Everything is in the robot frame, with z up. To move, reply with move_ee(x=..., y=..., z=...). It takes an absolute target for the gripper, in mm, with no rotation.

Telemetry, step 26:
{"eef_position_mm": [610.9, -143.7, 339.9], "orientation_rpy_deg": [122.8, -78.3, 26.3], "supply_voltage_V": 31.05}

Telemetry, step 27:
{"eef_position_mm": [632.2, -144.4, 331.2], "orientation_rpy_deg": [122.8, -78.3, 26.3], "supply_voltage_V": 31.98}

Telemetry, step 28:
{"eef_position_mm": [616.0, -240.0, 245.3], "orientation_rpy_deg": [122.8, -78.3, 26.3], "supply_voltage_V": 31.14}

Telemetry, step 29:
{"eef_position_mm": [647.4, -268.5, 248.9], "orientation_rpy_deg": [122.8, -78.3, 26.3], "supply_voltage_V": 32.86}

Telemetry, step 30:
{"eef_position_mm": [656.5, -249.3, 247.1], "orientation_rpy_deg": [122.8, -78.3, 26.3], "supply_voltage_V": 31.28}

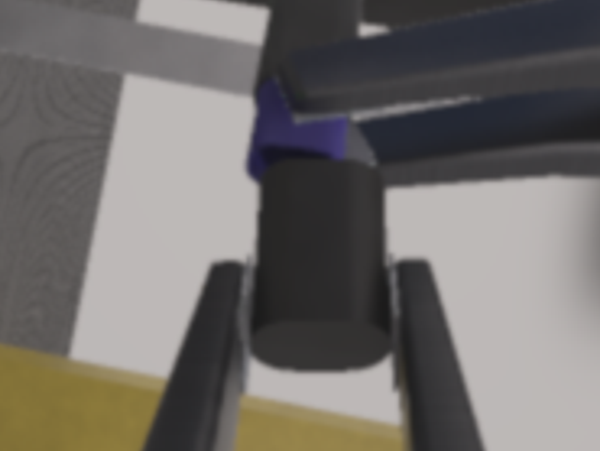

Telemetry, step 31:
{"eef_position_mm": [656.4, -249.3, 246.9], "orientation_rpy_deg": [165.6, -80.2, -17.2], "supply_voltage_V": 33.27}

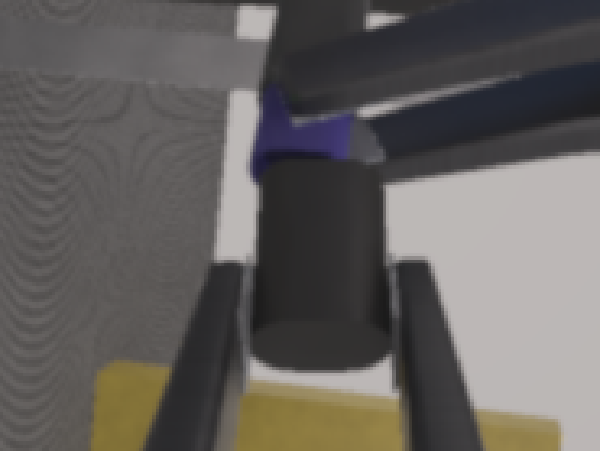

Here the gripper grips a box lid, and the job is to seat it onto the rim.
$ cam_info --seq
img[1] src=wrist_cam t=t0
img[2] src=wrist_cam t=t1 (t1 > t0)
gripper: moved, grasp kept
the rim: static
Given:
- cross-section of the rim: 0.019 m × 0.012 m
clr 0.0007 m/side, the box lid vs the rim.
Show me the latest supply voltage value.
33.27 V

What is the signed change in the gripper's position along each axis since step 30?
[-0.1, 0.0, -0.2]
